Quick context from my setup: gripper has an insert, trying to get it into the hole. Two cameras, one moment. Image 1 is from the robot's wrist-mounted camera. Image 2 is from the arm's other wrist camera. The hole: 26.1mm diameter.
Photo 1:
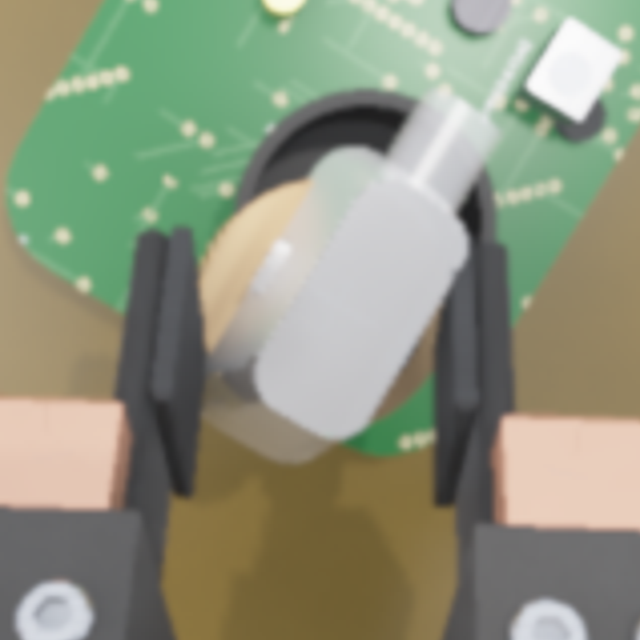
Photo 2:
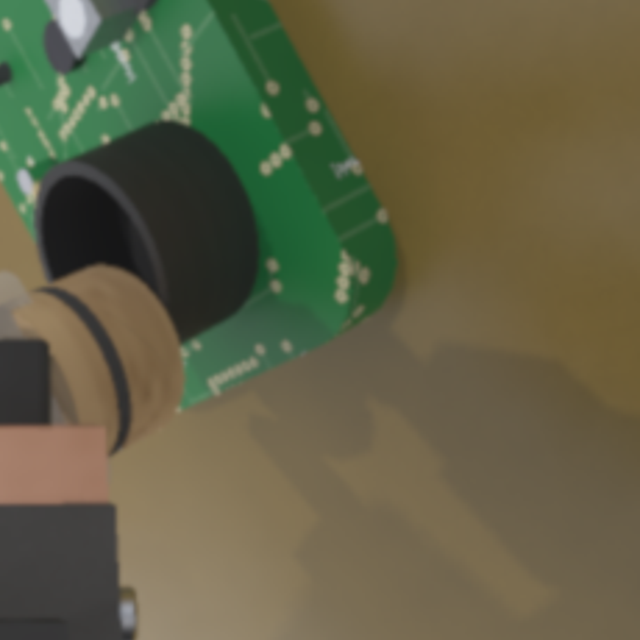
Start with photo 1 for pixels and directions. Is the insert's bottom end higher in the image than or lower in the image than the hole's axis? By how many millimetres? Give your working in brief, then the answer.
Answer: Leading end at (302, 305), hole at (366, 223)
Gap along the axis ≈ 1.2 mm
Pushed straight in, it lands at (301, 304)
Its miss has a component of 81.5 px down in the image
Scale that way ≈ 8.99 px/mm
Offset = 81.5 / 8.99 = 9.1 mm
So: lower, 9.1 mm
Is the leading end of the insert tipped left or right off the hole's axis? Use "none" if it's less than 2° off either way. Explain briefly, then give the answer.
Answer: Leading end at (302, 305)
30 mm back along its center line: (350, 309)
If it were straight, that would be at (320, 312)
The difference has a component of 30.0 px right
At about 11.59 px/mm, that's 30.0 / 11.59 = 2.6 mm
Its tail end leans asin(2.6 / 30) = 5° that way, so its leading end points left
So: left
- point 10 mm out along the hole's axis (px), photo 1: (377, 218)
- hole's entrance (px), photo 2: (96, 270)
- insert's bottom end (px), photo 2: (125, 349)
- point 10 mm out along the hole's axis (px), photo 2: (37, 299)
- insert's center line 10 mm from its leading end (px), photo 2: (68, 376)
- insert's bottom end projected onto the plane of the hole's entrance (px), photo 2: (132, 346)
